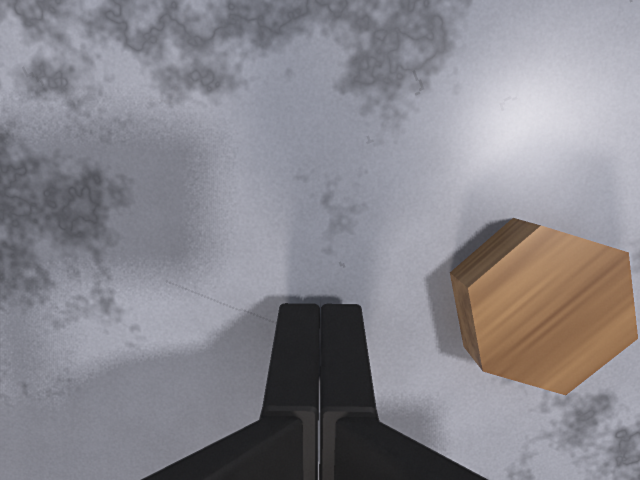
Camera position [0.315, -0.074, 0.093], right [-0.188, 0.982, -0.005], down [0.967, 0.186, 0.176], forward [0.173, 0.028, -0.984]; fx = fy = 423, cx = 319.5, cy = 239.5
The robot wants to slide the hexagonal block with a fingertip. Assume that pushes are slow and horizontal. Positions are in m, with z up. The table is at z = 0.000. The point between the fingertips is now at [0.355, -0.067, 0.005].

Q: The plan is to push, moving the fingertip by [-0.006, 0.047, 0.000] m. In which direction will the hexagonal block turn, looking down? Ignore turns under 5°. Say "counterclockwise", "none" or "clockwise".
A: counterclockwise
